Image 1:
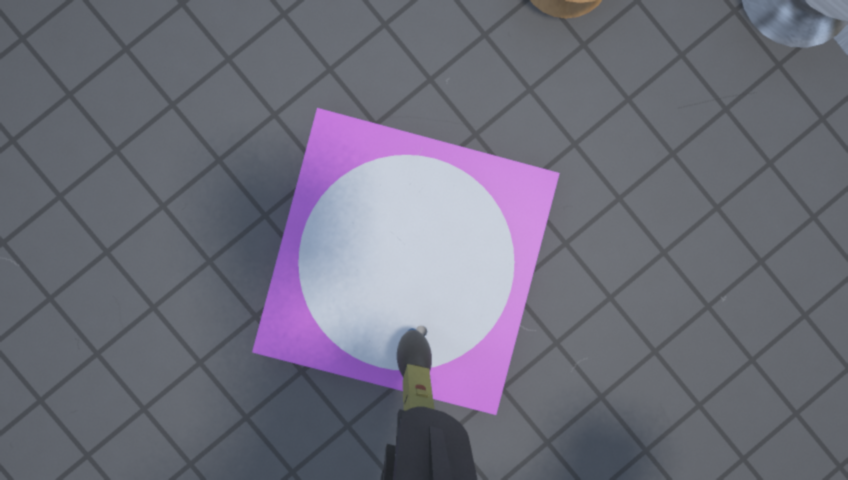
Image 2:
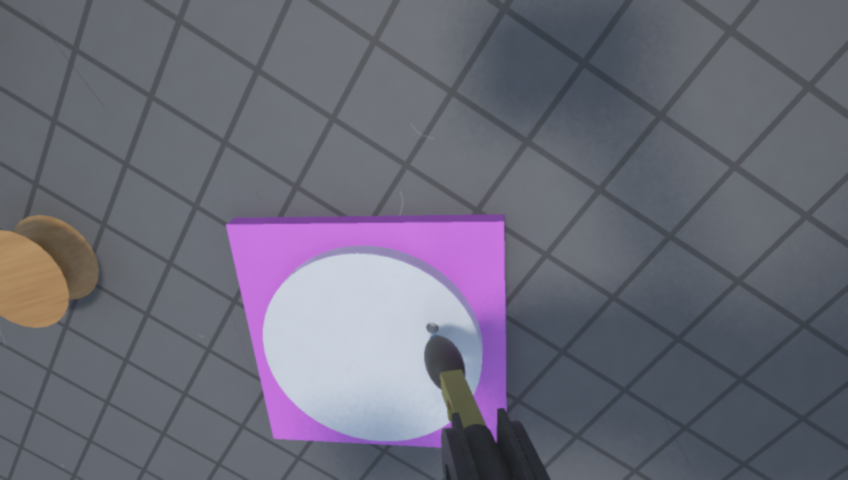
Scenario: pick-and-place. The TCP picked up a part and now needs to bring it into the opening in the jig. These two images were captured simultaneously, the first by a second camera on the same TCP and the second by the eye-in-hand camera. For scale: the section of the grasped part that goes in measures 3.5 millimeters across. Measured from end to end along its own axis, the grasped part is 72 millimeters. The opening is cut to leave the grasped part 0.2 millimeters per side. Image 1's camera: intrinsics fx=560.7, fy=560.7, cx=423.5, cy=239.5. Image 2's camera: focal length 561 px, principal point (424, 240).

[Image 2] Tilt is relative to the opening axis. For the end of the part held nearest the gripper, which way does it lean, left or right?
right
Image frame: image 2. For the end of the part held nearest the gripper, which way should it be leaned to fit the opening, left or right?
left
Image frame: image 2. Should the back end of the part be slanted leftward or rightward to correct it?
It should be slanted leftward.
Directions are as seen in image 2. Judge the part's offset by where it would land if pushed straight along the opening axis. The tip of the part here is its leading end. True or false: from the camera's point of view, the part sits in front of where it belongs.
False
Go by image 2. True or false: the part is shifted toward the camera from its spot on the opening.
False
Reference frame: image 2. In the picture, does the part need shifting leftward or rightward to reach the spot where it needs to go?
It needs shifting leftward.
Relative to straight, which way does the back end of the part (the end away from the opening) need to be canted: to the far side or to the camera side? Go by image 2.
Far side
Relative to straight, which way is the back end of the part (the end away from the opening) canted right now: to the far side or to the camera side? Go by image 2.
Camera side
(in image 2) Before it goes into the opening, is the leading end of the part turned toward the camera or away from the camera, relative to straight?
away
